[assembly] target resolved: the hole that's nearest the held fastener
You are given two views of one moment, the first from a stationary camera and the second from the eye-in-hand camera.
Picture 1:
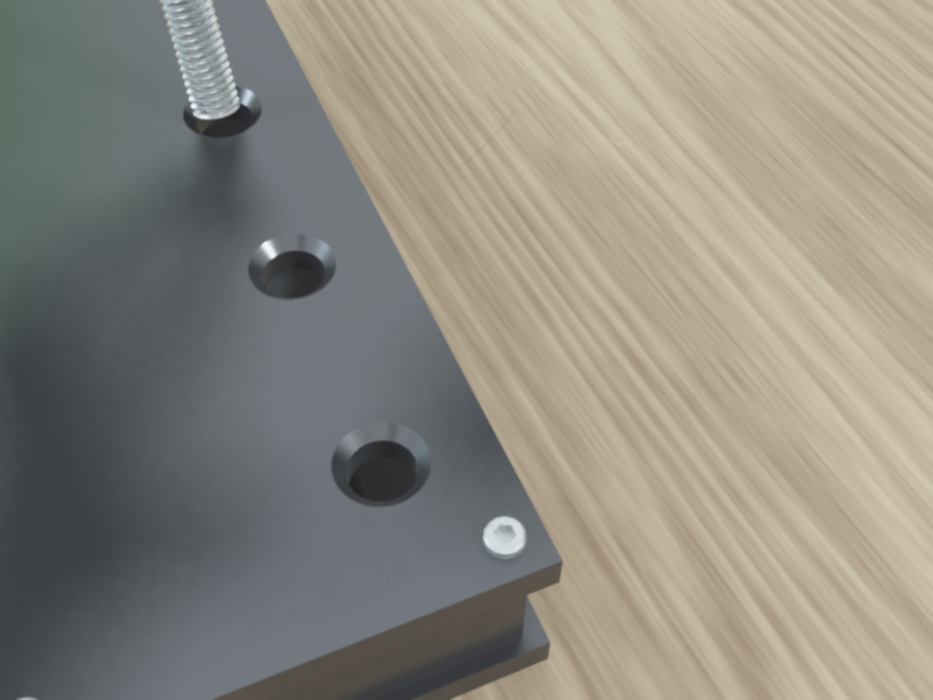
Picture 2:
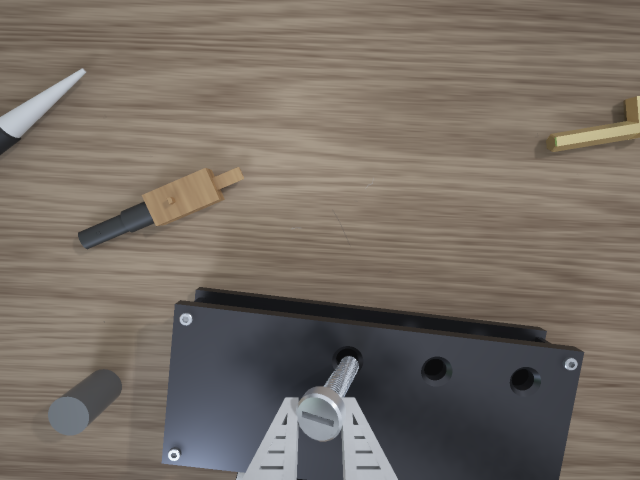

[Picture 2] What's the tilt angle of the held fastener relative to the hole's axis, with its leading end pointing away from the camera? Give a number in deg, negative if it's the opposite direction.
5
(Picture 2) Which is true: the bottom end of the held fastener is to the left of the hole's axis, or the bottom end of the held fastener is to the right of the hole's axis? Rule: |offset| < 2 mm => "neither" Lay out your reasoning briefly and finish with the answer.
Leading end at [349, 364], hole at [347, 361]
Gap along the axis ≈ 1.3 mm
Pushed straight in, it lands at [349, 363]
Its miss has a component of 1.4 px to the right
Scale that way ≈ 2.39 px/mm
Offset = 1.4 / 2.39 = 0.6 mm
So: neither
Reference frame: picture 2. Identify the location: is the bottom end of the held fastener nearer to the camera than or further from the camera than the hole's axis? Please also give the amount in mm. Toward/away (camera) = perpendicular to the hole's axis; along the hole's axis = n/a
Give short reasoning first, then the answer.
Picture 2: leading end at [349, 364], hole at [347, 361]
Picture 1: leading end at [217, 110], hole at [222, 111]
Let g be the gap along the axis, d the offset away from picture 2's camera, and s the offset to the right in picture 2
s ≈ 0.6 mm
In picture 2 it looks 1.6 mm out along the axis: 0.42 g + 0.91 d = 1.6
In picture 1 it looks 0.3 mm out along the axis: 0.77 g - 0.28 d - 0.58 s = 0.3
Solving: g = 1.3 mm, d = 1.2 mm
So: further, 1.2 mm
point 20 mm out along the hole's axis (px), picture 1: [201, 11]
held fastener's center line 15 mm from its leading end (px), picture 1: [192, 23]
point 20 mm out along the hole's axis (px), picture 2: [351, 385]
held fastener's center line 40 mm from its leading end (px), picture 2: [318, 416]
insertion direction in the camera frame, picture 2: [0.00, -0.10, 1.00]
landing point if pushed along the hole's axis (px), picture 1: [218, 115]
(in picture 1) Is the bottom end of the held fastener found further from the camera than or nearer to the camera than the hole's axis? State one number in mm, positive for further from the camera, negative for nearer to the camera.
-1.0
